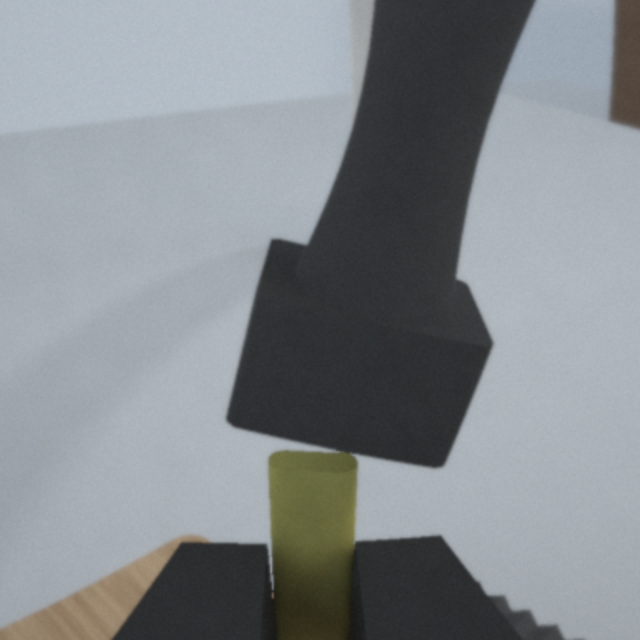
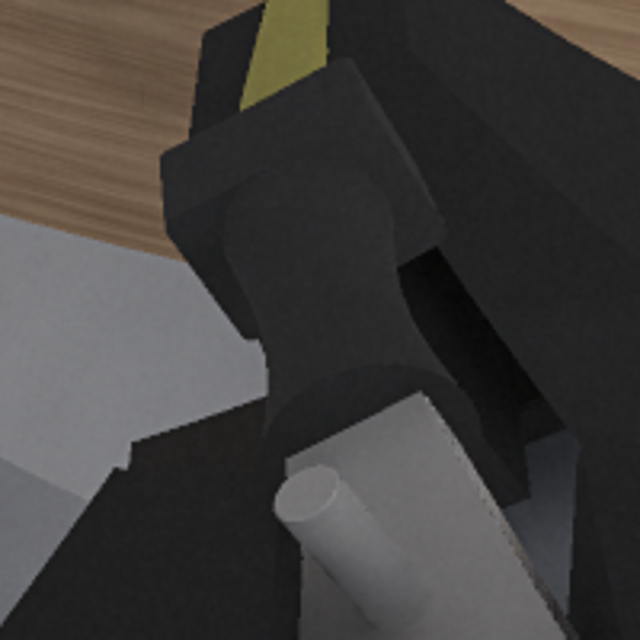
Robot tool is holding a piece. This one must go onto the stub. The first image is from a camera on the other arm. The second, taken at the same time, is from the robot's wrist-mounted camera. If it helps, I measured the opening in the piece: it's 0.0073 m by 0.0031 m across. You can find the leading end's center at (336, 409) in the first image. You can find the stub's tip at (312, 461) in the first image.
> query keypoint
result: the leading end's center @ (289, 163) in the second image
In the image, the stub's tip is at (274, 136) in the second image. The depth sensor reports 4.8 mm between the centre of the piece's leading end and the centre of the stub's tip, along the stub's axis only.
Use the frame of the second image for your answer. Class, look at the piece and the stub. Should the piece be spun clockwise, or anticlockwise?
clockwise
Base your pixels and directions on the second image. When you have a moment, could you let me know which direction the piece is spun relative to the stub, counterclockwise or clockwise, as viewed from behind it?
Counterclockwise
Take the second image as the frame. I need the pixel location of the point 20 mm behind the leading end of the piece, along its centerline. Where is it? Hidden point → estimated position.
(333, 320)
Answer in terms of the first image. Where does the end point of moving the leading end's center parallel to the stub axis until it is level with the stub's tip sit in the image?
(336, 461)
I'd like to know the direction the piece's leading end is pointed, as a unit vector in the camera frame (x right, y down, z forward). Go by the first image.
[-0.22, 0.95, 0.20]
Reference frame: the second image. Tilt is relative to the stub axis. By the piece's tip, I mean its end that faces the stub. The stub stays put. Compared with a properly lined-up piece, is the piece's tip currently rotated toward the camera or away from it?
The tip is rotated 8° away from the camera.
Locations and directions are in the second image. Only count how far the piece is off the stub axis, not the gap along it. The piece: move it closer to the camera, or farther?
Farther
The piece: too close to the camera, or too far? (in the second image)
Too close
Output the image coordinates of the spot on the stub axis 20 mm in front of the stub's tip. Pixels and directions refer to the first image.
(311, 203)
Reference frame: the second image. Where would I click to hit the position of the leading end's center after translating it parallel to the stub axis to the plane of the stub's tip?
(295, 128)
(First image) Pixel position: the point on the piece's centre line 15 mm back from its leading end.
(395, 214)
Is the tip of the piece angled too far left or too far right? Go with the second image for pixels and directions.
Too far left
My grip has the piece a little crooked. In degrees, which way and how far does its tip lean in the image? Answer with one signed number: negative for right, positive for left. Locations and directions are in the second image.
11°
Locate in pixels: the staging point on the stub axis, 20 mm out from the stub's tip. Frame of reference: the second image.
(239, 309)
